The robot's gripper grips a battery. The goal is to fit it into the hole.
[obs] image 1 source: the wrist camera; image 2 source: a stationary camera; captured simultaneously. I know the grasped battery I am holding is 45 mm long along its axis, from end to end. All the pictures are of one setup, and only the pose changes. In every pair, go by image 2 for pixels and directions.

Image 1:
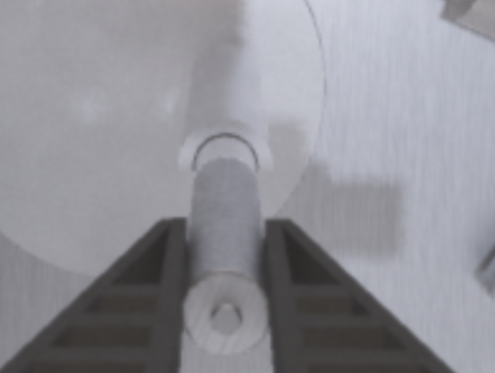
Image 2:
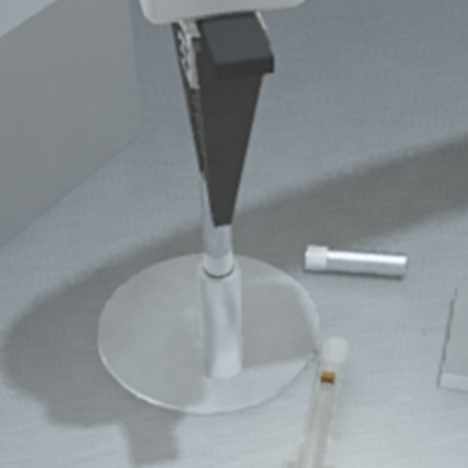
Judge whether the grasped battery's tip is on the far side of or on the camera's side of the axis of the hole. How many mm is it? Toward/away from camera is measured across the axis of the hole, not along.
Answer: 0.0 mm
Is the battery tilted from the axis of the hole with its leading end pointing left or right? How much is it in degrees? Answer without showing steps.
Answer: 0 degrees
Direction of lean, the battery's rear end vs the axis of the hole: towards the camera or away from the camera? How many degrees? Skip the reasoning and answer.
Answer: 0 degrees
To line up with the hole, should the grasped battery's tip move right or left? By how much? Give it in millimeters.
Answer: 0.0 mm
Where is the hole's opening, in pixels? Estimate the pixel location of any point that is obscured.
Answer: [218, 268]

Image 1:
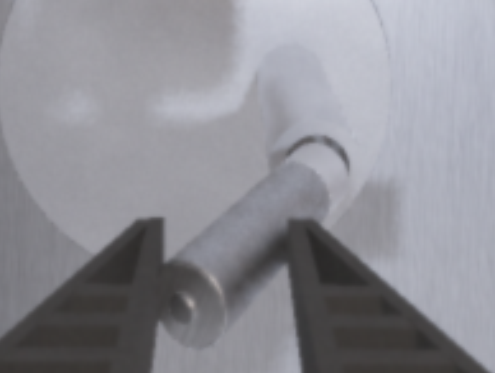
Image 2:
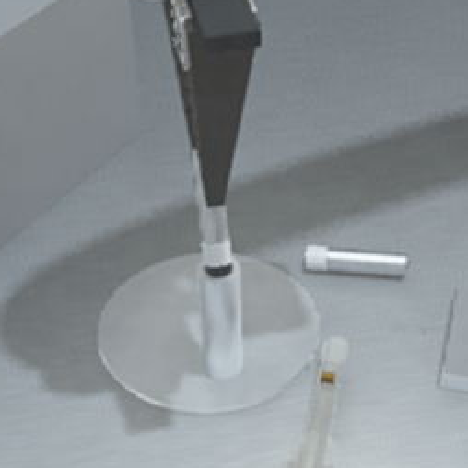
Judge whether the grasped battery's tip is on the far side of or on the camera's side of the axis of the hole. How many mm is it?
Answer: 0.2 mm to the camera's side
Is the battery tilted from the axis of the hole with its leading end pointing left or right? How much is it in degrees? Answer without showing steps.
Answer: 5 degrees right
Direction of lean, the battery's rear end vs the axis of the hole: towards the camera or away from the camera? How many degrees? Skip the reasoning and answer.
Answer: 27 degrees away
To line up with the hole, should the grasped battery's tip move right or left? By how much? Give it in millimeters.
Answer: 0.0 mm
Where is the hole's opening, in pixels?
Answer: [218, 268]

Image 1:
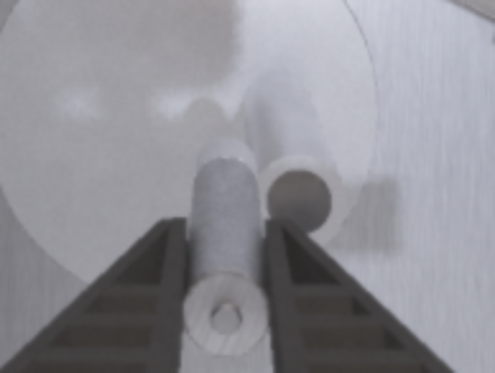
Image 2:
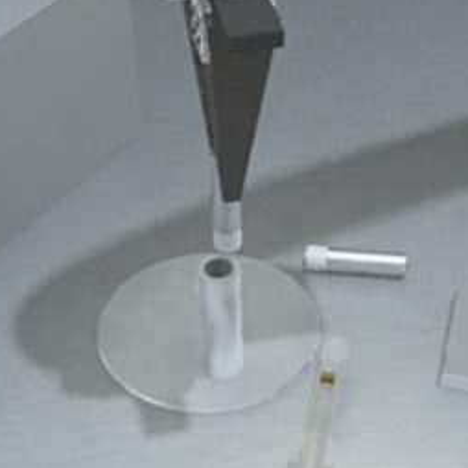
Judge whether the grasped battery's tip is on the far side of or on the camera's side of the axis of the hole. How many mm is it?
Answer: 13.4 mm to the far side
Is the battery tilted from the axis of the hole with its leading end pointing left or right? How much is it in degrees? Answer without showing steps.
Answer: 0 degrees
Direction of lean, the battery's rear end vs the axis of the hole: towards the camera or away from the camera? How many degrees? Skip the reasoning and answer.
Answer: 0 degrees
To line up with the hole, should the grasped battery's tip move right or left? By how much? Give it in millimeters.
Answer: 3.9 mm left
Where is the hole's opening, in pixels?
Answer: [218, 268]

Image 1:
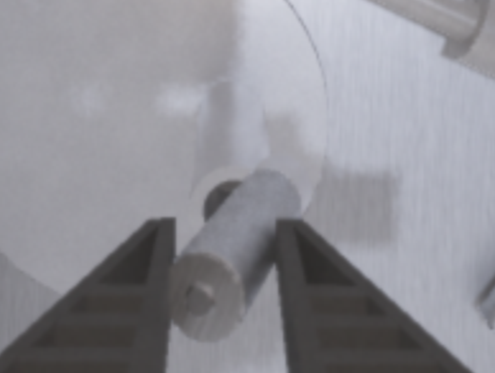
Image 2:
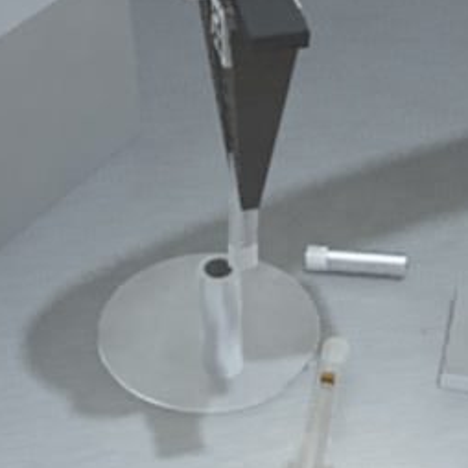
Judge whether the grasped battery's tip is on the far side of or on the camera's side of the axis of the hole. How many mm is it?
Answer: 6.4 mm to the camera's side
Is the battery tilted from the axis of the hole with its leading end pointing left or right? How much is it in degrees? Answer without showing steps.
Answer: 3 degrees left
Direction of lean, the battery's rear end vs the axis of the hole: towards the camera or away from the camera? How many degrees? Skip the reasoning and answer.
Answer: 17 degrees away
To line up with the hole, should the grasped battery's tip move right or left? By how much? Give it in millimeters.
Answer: 9.0 mm left
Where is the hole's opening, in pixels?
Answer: [218, 268]

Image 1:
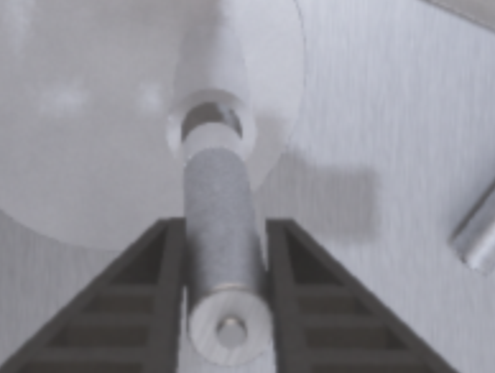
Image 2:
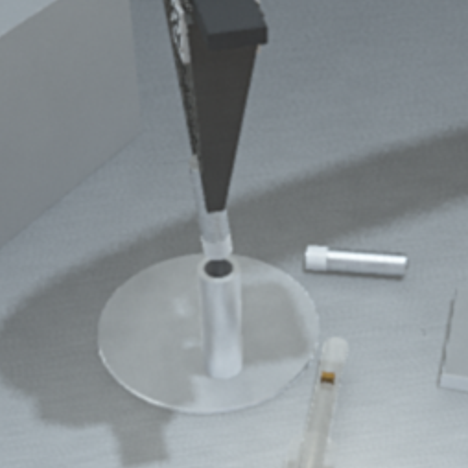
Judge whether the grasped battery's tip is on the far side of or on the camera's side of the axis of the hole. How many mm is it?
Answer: 0.1 mm to the camera's side
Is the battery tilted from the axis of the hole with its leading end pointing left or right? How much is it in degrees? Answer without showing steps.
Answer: 5 degrees right
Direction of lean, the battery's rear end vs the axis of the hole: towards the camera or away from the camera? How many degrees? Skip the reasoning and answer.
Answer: 3 degrees towards
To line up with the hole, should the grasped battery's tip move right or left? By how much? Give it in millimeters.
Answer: 0.1 mm left
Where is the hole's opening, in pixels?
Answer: [218, 268]

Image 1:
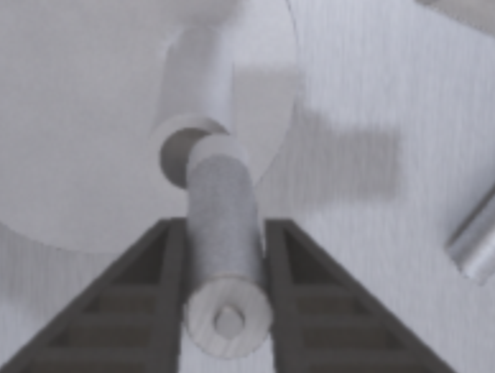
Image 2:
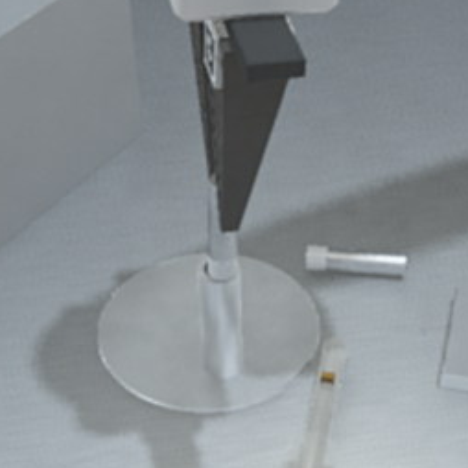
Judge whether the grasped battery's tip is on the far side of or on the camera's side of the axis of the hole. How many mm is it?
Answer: 4.7 mm to the camera's side
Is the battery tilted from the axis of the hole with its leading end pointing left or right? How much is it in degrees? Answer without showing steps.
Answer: 3 degrees left
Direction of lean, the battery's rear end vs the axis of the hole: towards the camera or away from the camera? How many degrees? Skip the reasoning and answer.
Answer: 2 degrees towards
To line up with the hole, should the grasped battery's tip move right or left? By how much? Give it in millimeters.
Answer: 1.3 mm left
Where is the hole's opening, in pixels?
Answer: [218, 268]
